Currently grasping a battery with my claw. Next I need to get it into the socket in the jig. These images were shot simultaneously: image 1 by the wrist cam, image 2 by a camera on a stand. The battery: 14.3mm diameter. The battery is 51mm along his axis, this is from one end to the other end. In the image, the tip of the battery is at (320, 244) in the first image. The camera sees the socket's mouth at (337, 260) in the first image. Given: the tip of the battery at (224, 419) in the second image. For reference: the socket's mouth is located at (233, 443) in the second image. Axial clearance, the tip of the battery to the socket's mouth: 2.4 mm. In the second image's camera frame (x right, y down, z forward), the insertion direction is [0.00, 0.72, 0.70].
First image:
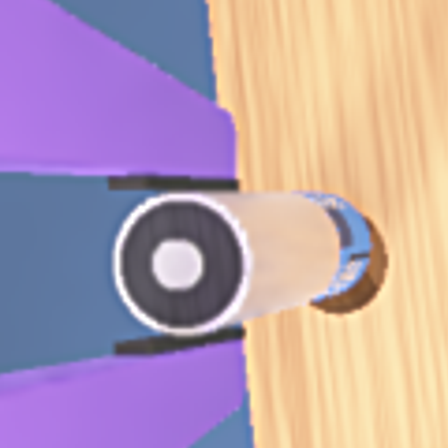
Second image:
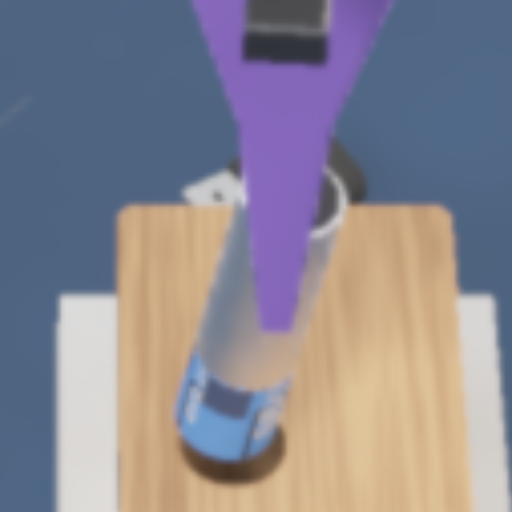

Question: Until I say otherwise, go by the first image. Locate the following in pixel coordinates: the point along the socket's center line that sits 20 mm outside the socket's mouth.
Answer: (270, 266)
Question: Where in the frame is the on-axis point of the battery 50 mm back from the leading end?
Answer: (180, 264)
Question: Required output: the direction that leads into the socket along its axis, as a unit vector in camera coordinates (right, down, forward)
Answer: [0.29, -0.02, 0.96]
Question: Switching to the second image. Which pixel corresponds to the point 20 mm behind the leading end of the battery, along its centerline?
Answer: (251, 332)
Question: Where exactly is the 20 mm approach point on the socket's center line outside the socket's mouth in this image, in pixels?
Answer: (236, 352)
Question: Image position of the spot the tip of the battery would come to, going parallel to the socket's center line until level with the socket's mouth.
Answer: (224, 430)
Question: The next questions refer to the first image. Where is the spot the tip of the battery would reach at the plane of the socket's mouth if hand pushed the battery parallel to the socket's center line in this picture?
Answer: (328, 244)
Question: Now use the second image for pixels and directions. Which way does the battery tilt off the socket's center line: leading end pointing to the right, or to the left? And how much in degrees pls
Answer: Left, 9 degrees
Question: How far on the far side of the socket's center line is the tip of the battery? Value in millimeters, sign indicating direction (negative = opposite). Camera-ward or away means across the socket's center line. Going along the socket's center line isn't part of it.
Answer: 2
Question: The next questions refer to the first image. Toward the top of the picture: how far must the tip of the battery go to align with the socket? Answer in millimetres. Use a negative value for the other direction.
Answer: -2
